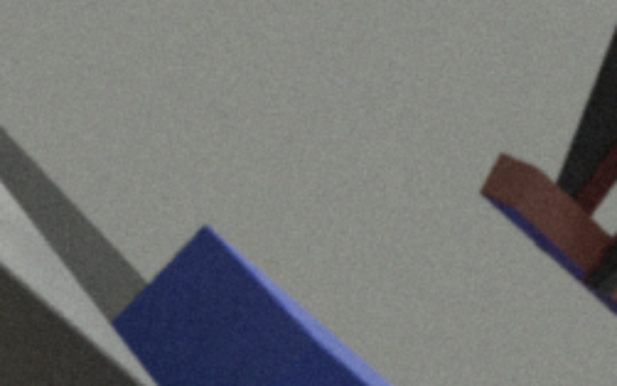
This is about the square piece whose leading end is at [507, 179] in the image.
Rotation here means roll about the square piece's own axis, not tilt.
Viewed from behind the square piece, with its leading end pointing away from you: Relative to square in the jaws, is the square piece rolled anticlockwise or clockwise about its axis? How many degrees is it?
11° clockwise

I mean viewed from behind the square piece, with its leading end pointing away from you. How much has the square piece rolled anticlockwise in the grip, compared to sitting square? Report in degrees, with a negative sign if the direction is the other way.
-11

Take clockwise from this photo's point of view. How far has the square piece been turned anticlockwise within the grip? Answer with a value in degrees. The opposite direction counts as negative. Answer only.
+11
